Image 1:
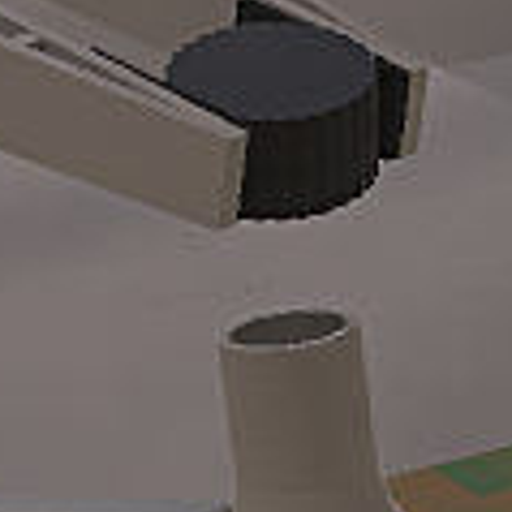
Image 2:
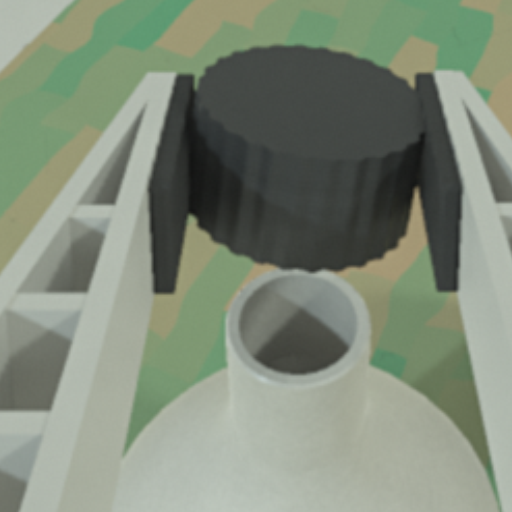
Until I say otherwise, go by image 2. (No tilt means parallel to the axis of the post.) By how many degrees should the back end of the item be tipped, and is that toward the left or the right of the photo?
8°, toward the left.
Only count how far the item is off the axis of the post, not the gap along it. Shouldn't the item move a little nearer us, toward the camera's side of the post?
Yes
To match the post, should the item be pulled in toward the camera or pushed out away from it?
Pulled in
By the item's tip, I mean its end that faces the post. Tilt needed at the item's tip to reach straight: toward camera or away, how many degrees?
Away, 15°
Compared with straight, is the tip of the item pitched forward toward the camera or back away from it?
The tip is pitched forward toward the camera.
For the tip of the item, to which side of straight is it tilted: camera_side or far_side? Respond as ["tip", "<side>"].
["tip", "camera_side"]
